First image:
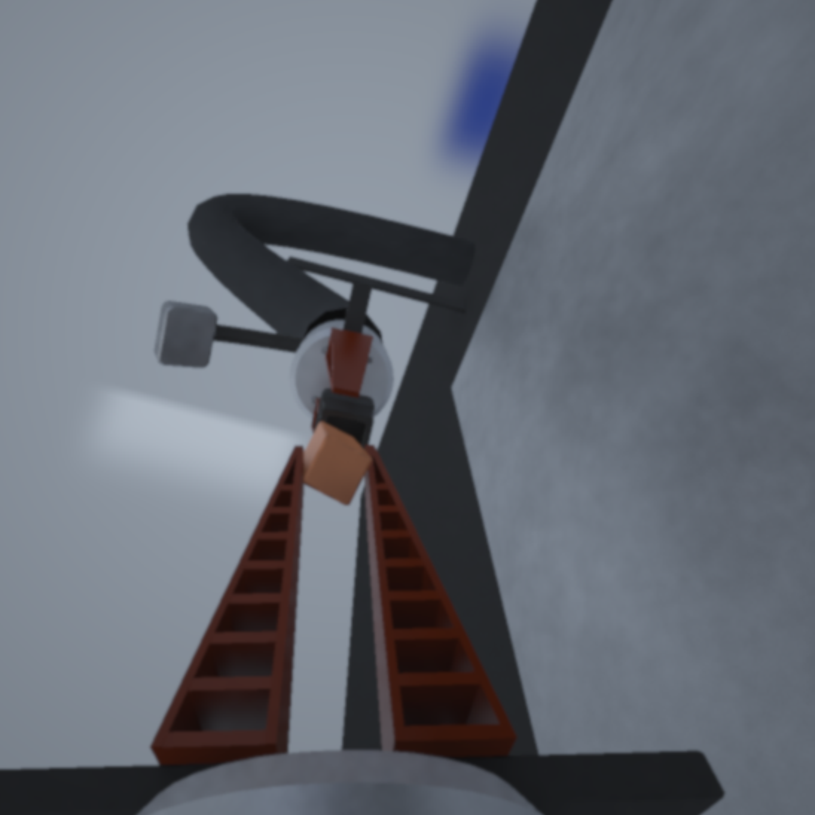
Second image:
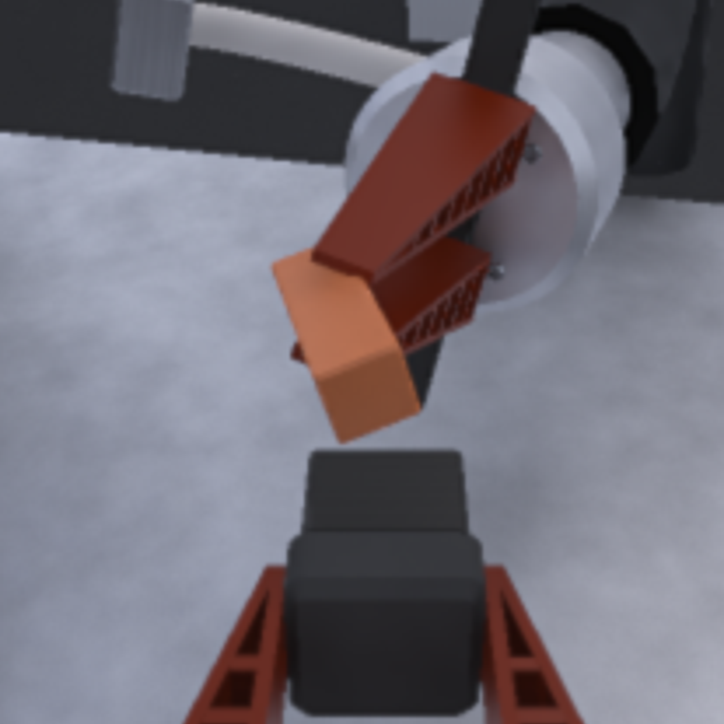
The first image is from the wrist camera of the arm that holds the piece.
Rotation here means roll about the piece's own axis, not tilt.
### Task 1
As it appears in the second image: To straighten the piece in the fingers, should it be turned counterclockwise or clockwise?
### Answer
clockwise

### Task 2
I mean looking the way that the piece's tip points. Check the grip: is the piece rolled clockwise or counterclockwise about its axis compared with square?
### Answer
clockwise

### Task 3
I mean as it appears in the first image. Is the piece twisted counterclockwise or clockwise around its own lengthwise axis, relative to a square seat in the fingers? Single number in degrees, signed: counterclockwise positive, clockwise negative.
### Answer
-28
